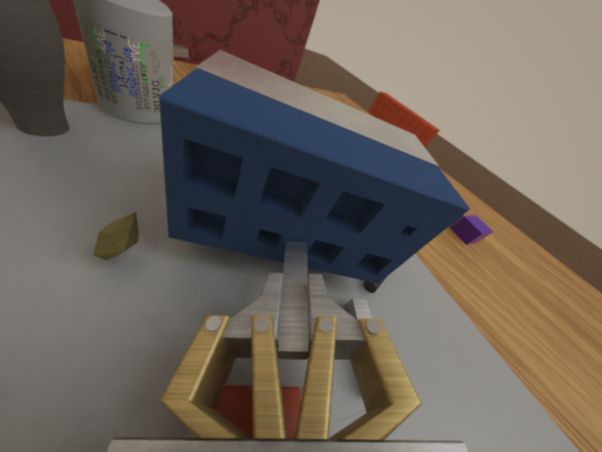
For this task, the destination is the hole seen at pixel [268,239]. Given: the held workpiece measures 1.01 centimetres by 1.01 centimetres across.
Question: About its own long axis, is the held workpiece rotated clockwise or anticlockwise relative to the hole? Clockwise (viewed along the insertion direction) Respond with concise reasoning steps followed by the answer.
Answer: Across its leading end, its midline runs from [285, 247] to [306, 248]
Matched to the hole, that would run from [286, 245] to [305, 250]
So it's rolled about 19° anticlockwise
=> Anticlockwise
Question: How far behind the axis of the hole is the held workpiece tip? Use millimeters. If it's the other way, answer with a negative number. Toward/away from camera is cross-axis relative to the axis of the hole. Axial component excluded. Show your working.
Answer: Leading end at [296, 248], hole at [268, 239]
Gap along the axis ≈ 1.0 mm
Pushed straight in, it lands at [296, 246]
Its miss has a component of 4.9 px away from the viewer
Scale that way ≈ 1.31 px/mm
Offset = 4.9 / 1.31 = 3.7 mm
=> 3.7
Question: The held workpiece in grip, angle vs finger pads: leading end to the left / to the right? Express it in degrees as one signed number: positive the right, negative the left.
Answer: 0
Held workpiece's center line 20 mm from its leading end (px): [295, 284]
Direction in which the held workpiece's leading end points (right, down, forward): [0.01, -0.72, 0.69]
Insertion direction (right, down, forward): [0.01, -0.72, 0.69]
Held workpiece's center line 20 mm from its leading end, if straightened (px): [295, 284]
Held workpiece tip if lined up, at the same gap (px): [268, 241]
